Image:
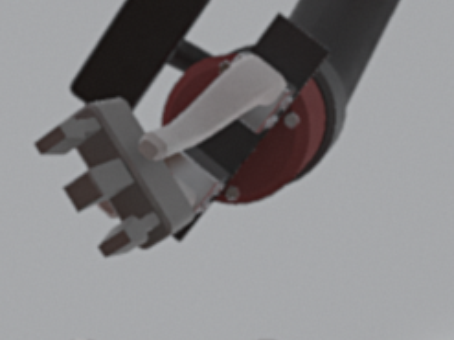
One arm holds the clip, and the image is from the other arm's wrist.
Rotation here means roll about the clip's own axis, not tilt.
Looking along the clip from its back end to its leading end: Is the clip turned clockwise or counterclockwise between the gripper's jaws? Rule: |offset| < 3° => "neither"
counterclockwise
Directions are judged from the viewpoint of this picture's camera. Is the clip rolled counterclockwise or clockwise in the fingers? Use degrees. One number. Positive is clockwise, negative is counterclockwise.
19
